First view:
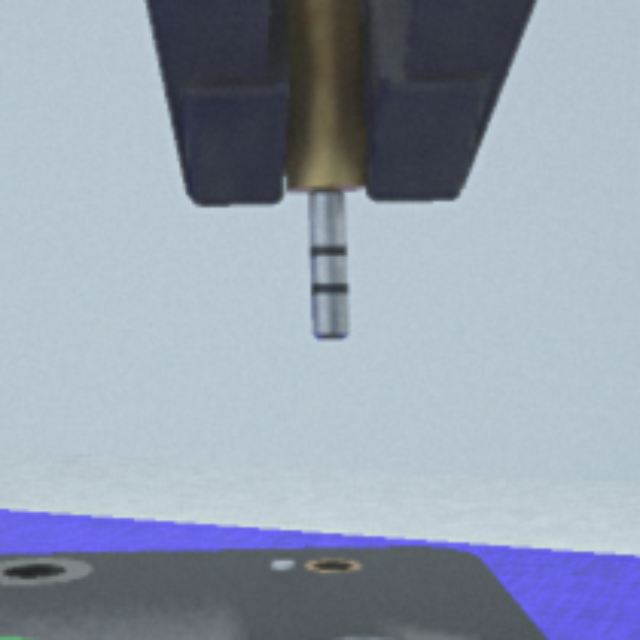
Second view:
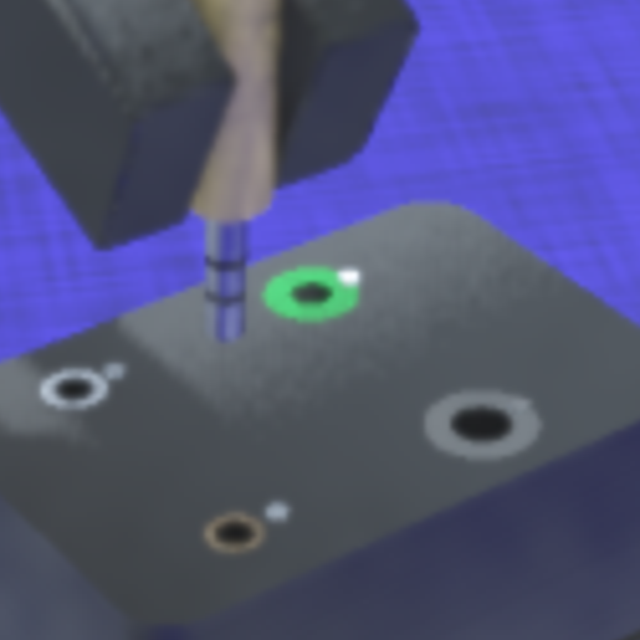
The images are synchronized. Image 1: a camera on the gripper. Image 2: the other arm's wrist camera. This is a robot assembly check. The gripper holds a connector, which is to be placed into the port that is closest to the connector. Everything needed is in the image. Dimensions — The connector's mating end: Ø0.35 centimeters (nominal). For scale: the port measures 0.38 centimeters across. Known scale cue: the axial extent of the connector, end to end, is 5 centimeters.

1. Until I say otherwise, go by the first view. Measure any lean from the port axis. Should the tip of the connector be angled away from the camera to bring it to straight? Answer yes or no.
yes
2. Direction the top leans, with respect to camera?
Away from the camera.
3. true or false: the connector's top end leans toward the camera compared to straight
false
